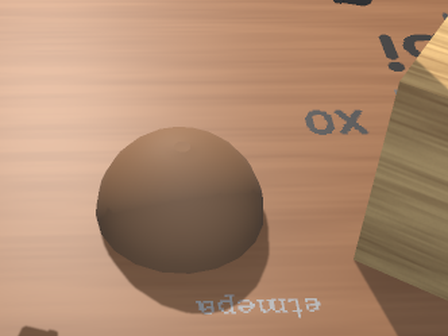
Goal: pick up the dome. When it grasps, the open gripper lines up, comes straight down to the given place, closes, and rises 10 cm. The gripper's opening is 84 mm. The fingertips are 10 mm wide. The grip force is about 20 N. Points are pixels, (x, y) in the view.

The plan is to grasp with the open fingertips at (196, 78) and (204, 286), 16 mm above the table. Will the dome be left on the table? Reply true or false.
true
